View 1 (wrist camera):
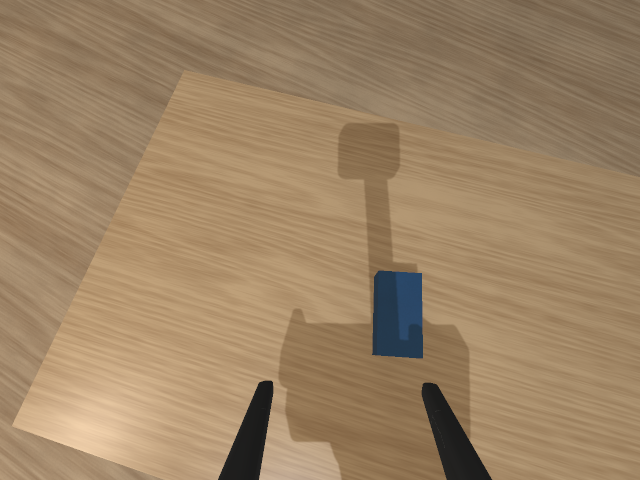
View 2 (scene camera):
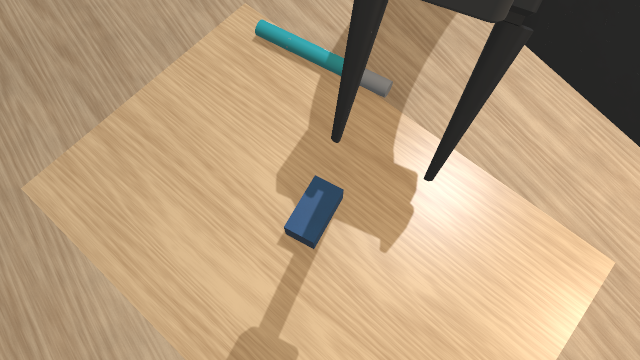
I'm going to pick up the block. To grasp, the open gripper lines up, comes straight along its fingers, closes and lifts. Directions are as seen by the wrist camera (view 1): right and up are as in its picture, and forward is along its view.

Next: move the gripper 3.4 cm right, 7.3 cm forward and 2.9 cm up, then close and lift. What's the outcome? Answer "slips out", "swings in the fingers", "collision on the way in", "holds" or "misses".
holds
